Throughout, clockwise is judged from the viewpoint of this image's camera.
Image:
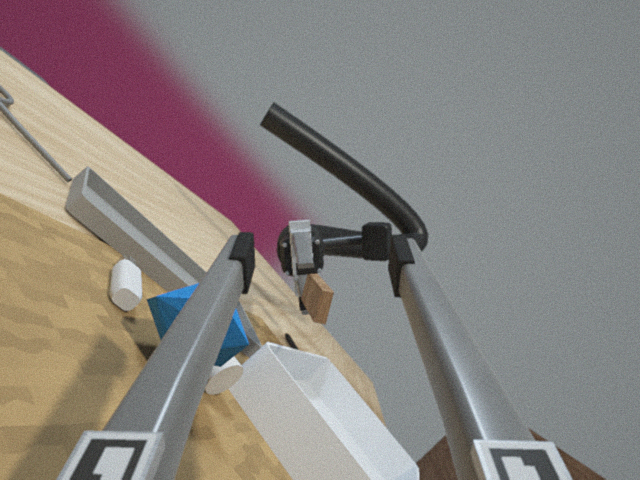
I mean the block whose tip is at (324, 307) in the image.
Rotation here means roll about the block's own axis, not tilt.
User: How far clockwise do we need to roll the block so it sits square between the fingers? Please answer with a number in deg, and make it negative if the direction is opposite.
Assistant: -19

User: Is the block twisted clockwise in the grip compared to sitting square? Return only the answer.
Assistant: Yes

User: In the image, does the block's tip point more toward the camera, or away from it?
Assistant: Toward
